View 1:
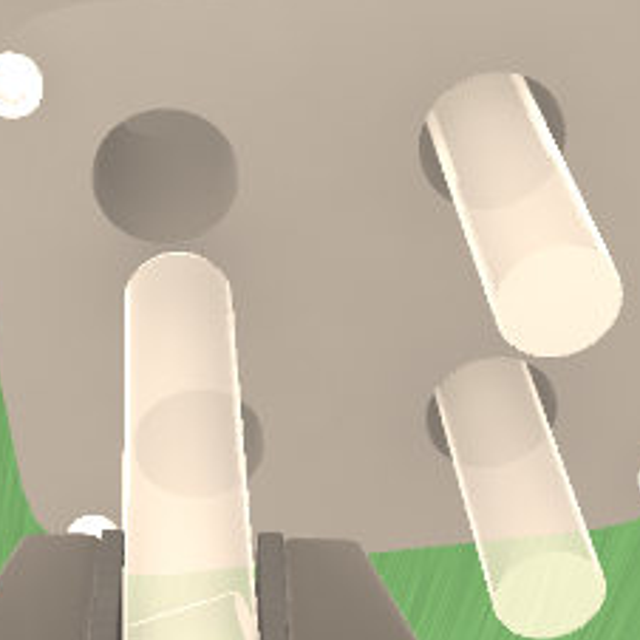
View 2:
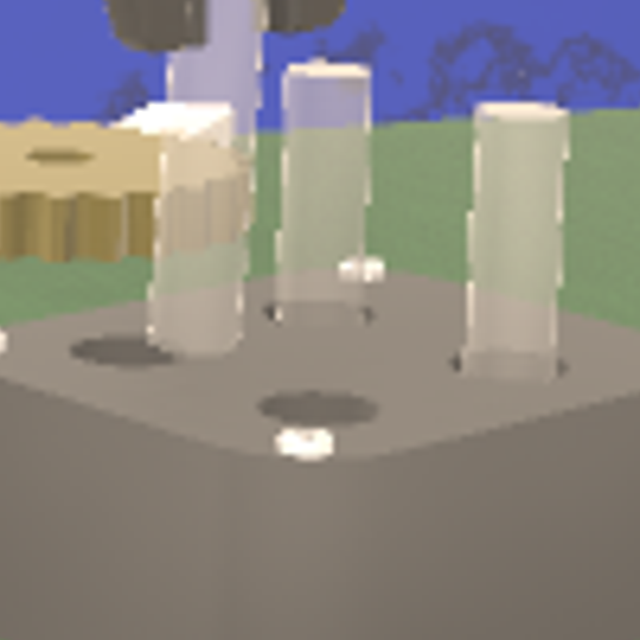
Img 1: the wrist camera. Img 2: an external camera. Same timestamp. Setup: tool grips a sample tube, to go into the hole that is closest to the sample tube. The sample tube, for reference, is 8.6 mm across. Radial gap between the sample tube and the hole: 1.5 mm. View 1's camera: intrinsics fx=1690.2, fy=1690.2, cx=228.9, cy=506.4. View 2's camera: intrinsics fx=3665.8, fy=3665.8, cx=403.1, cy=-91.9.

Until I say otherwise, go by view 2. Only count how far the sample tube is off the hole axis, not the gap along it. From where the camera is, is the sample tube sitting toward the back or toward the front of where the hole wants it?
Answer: front
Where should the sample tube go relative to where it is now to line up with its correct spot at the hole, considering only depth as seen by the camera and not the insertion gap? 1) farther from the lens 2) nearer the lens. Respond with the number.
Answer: 1
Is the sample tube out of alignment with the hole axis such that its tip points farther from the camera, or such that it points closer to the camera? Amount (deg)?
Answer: farther, 4°
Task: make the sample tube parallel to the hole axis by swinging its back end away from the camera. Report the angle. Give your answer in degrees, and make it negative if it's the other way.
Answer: 4
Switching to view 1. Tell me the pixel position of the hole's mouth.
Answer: [165, 177]
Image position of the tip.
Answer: [177, 292]
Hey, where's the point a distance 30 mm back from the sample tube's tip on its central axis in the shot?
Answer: [187, 542]
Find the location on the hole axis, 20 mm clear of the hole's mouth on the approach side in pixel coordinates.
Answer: [172, 306]
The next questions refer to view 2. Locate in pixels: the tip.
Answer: [193, 343]
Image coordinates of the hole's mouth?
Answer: [129, 351]
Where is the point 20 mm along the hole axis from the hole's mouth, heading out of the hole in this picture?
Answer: [136, 146]
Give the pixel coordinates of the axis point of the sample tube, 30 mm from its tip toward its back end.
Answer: [217, 34]
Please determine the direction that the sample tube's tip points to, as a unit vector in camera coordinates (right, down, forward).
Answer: [-0.08, 0.98, 0.19]
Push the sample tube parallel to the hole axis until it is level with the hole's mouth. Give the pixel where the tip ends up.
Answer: [192, 370]
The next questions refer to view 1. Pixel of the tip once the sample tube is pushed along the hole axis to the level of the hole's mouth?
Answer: [177, 276]
